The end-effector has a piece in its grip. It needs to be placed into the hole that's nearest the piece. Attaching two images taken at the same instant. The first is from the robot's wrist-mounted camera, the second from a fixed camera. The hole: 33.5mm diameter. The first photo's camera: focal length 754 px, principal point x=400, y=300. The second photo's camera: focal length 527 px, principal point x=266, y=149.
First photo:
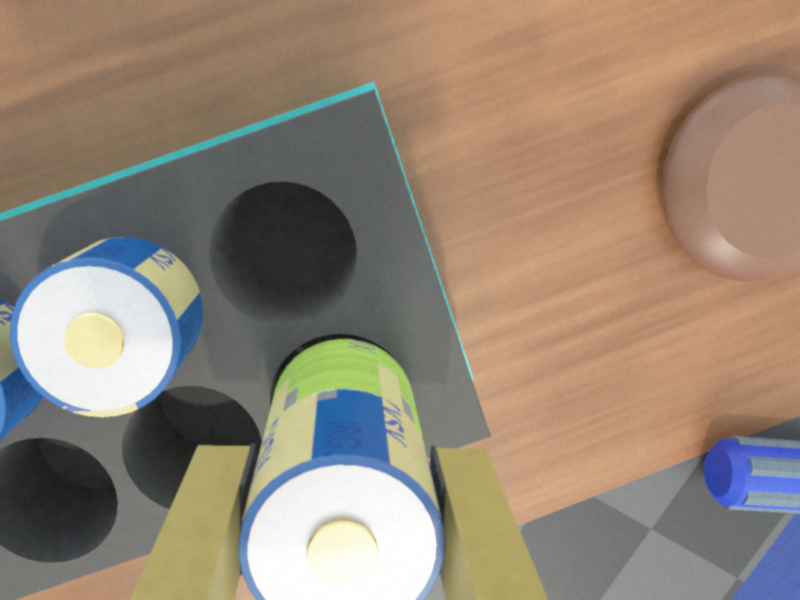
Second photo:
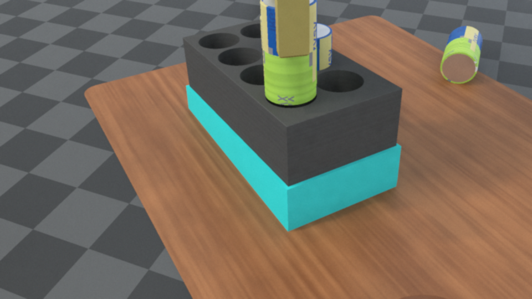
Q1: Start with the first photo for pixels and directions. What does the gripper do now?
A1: Move the piece 0.9 mm left. Then push it straight in.
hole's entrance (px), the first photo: x=340, y=400
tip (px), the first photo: x=343, y=405
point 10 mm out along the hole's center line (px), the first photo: x=339, y=416
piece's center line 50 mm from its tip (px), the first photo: x=342, y=514
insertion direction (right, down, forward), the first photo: [-0.07, -0.25, 0.97]
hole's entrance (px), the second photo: x=291, y=95
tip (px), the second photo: x=290, y=93
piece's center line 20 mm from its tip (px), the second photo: x=290, y=64
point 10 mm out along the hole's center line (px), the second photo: x=290, y=81
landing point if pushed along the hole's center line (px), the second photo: x=290, y=96
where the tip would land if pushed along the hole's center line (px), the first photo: x=343, y=401
